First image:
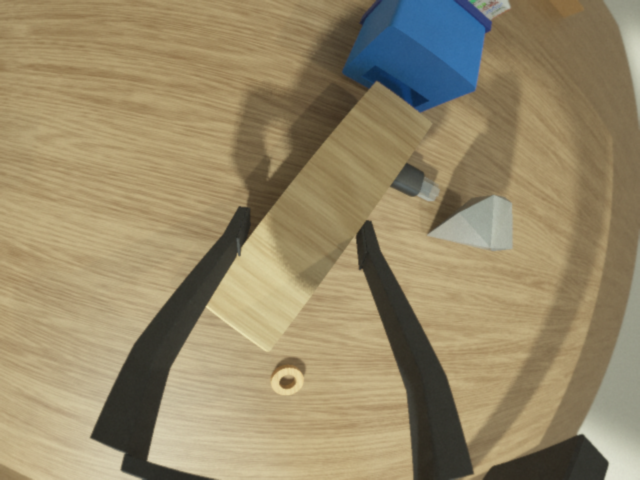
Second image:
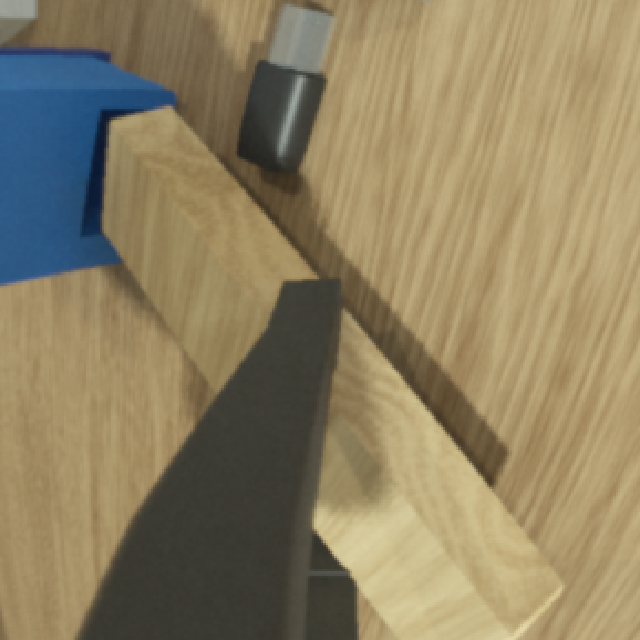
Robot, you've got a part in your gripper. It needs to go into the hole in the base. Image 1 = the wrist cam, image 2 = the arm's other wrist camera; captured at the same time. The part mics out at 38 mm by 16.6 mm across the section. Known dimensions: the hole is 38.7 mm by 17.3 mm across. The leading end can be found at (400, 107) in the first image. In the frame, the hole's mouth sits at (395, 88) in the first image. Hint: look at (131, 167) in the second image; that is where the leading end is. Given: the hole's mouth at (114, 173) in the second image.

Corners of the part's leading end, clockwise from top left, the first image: (378, 82), (430, 121), (420, 131), (372, 95)
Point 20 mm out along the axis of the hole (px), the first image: (386, 115)
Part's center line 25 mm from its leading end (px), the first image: (378, 136)
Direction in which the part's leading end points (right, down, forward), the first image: [0.59, -0.80, 0.12]
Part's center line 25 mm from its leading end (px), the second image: (176, 226)
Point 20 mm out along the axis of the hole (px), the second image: (152, 197)
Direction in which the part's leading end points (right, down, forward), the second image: [-0.60, -0.78, 0.18]
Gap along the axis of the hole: 11.7 mm
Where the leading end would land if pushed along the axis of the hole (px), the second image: (110, 154)
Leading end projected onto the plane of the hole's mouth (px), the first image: (406, 91)
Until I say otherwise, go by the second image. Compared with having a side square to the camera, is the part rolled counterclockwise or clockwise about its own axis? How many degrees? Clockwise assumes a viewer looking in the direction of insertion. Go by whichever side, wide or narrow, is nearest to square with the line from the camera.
31.1° clockwise
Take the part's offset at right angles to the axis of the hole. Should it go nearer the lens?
No
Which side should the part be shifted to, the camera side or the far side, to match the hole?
The far side, 5.2 mm.
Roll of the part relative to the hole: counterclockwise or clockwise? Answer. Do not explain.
Counterclockwise
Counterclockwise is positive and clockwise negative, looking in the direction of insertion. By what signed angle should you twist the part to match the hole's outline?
-15.6°
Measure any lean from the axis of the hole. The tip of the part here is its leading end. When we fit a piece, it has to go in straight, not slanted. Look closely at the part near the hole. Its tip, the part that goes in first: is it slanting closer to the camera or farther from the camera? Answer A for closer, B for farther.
A
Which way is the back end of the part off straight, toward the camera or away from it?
Away from the camera, by 8.2°.
